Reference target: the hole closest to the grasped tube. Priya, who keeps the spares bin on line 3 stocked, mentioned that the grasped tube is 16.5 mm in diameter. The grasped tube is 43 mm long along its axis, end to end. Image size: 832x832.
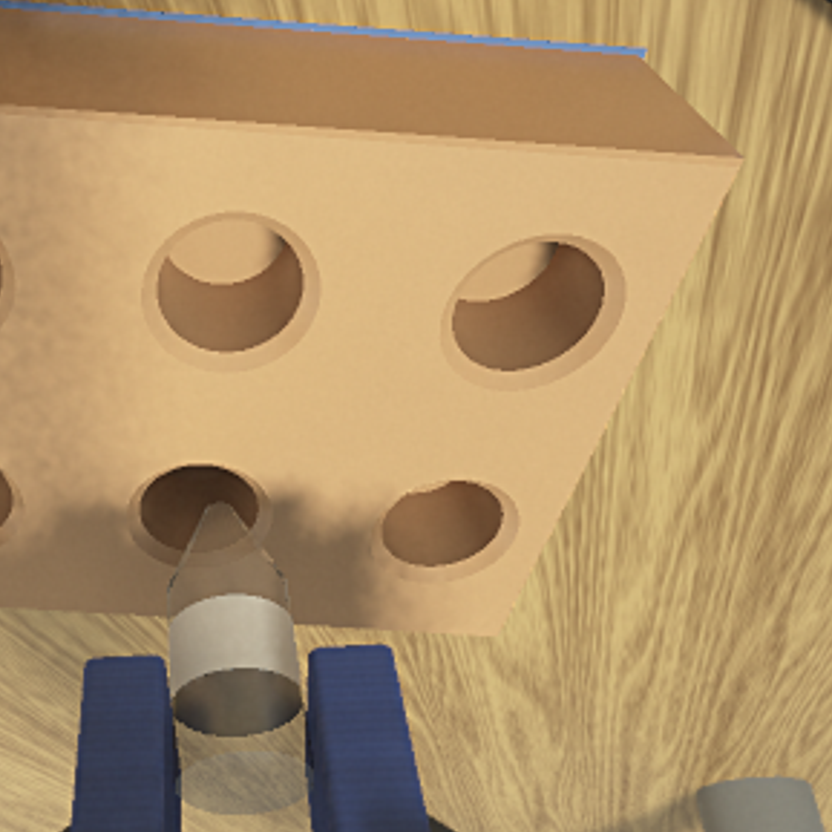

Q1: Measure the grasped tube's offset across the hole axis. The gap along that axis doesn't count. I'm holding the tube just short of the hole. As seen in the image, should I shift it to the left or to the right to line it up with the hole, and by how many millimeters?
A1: To the left, 3.0 mm

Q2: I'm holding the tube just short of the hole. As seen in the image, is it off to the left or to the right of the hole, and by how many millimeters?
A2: To the right, 3.0 mm

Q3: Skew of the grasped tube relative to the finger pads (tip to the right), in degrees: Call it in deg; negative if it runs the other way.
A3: -2

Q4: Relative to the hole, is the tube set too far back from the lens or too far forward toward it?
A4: Too far forward toward the lens, 2.8 mm.

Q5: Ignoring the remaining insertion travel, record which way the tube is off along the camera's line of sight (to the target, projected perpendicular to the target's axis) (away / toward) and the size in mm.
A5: Toward, 2.8 mm

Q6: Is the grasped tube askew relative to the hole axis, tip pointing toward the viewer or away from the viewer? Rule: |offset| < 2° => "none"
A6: toward

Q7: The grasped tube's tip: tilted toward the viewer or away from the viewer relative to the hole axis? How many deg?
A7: toward, 5°

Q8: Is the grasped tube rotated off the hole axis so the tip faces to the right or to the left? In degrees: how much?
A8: left, 2°

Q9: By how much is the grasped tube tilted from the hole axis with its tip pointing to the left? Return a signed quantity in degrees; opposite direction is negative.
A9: 2

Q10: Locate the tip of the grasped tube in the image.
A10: (218, 512)

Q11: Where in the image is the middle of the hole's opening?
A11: (199, 518)

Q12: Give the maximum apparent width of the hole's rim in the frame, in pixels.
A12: 120 px

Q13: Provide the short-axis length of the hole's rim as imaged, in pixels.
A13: 87 px

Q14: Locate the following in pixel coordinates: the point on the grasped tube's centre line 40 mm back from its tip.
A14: (242, 758)

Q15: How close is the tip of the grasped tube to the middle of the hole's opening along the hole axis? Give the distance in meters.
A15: 0.0017 m

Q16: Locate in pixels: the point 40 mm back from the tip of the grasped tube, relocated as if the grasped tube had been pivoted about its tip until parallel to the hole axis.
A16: (230, 744)

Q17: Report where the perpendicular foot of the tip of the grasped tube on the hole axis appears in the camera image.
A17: (199, 526)

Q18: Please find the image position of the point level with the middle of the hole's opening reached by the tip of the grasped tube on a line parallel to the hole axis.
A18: (218, 504)
